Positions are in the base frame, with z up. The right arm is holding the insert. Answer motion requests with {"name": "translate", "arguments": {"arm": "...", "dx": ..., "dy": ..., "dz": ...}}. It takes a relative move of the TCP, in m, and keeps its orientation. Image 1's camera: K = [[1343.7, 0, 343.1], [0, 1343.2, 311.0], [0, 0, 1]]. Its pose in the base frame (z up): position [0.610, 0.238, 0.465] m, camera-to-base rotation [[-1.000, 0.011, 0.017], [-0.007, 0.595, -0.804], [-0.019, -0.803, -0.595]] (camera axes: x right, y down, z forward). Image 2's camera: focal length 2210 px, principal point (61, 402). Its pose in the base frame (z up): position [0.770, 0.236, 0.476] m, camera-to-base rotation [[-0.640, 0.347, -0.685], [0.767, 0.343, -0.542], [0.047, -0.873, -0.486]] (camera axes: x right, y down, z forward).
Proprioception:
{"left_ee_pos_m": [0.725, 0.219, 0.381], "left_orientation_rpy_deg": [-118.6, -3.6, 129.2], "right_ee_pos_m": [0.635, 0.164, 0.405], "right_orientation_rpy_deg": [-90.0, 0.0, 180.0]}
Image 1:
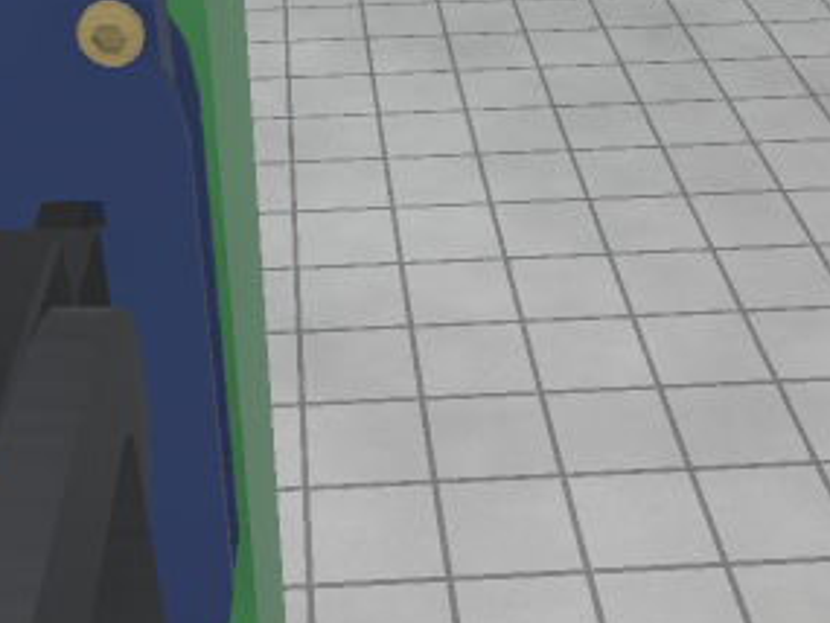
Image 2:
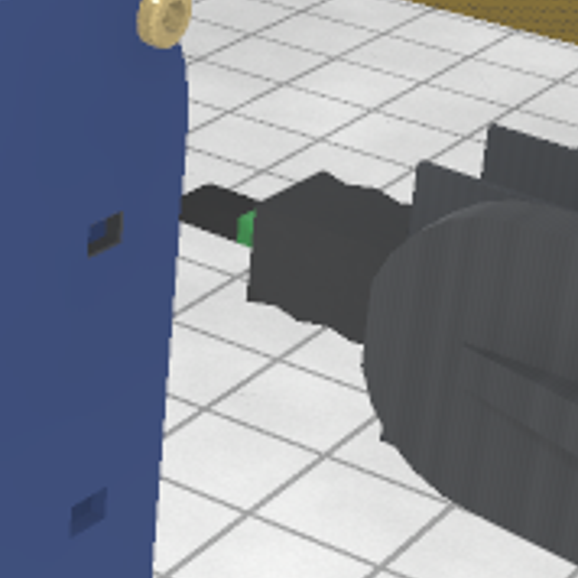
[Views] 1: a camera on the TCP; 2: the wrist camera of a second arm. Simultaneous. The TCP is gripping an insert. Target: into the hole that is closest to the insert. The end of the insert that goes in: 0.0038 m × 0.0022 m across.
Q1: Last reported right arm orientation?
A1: [-90.0, 0.0, 180.0]
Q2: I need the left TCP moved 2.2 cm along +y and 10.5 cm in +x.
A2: {"name": "translate", "arguments": {"arm": "left", "dx": 0.105, "dy": 0.022, "dz": 0.000}}
